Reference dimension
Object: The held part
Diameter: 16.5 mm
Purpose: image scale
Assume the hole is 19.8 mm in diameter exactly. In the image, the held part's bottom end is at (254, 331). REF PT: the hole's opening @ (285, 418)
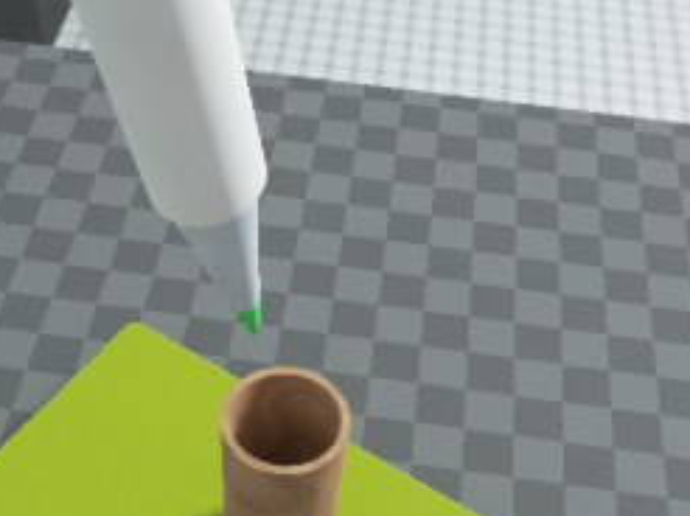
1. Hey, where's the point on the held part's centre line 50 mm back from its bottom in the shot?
(188, 121)
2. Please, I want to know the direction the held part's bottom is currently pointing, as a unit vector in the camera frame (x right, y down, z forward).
[0.13, 0.43, 0.89]
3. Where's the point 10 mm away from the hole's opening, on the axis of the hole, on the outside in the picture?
(287, 384)
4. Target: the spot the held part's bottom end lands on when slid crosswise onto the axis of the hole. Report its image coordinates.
(287, 389)
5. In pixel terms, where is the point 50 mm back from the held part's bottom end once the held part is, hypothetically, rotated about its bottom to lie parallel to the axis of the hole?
(256, 82)
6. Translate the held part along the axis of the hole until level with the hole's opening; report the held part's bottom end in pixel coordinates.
(253, 361)
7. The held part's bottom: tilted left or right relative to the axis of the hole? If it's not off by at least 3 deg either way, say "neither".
Right
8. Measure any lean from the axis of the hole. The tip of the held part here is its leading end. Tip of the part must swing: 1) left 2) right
1
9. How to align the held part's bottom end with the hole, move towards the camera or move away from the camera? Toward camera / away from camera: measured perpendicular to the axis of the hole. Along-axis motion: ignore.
Towards
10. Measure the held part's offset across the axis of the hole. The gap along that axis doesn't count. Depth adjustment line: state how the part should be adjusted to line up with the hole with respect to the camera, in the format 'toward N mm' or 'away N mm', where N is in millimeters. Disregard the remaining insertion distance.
toward 12.3 mm
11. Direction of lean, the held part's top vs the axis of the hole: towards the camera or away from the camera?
Towards
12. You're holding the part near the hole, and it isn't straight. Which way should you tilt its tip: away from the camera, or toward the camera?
toward
